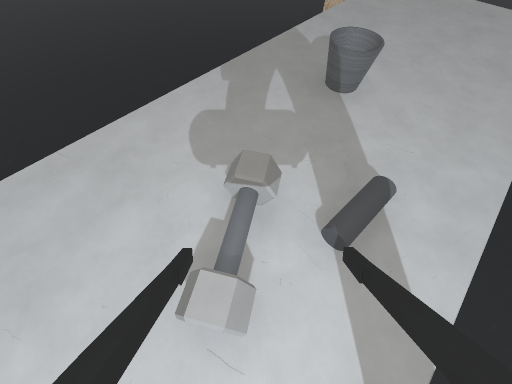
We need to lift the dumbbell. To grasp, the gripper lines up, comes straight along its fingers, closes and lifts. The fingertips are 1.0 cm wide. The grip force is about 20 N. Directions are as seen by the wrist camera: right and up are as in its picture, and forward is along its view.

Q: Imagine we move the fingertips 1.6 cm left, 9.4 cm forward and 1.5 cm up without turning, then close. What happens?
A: The fingers miss it, and close on air.

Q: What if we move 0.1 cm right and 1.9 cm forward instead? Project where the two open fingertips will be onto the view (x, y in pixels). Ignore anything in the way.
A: [201, 247] and [334, 246]

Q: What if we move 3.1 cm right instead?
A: [242, 254] and [392, 253]

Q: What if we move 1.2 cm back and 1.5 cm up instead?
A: [186, 234] and [350, 233]

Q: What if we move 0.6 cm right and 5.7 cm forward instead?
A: [217, 236] and [324, 236]
